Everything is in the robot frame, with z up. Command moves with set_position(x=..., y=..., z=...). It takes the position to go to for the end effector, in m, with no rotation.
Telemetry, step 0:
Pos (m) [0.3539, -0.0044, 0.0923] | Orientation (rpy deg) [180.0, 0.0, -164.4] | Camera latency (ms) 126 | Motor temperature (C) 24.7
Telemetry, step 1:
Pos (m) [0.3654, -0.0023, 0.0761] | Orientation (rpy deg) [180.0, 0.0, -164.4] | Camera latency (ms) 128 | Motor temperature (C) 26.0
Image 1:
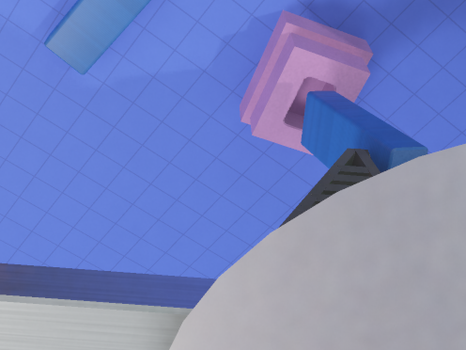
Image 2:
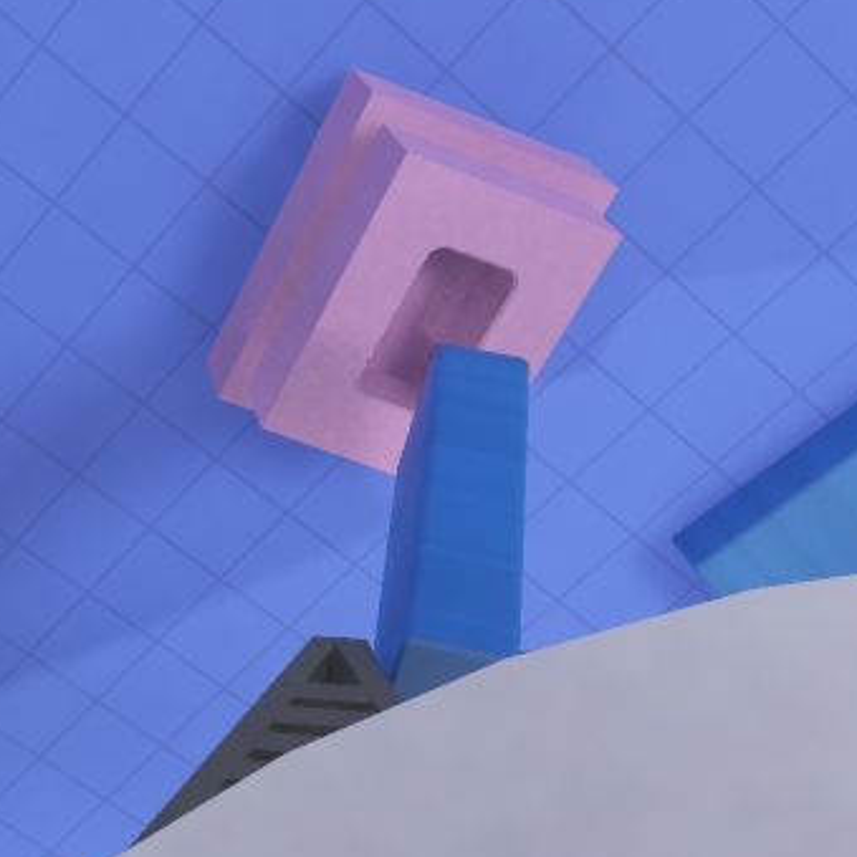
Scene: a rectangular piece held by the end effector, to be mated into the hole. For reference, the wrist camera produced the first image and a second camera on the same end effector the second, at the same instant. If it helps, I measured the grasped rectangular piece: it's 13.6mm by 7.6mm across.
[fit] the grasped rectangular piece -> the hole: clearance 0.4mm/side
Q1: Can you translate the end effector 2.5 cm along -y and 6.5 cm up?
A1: set_position(x=0.3654, y=-0.0273, z=0.1411)

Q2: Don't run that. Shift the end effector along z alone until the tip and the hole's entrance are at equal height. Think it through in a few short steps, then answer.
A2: Now at [0.3654, -0.0023, 0.0761]
Move by [0.0000, 0.0000, -0.0116]
x: 0.3654 + 0.0000 = 0.3654
y: -0.0023 + 0.0000 = -0.0023
z: 0.0761 - 0.0116 = 0.0645
Final answer: set_position(x=0.3654, y=-0.0023, z=0.0645)

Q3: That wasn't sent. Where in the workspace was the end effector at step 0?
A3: [0.3539, -0.0044, 0.0923]

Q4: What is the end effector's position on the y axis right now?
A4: -0.0023 m
